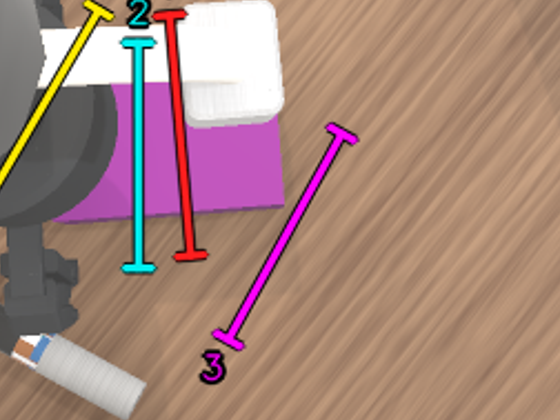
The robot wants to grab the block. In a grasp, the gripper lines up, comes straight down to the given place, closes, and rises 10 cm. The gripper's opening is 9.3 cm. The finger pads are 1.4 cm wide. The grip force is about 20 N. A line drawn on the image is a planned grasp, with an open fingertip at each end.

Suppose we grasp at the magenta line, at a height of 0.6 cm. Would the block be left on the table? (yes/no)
yes
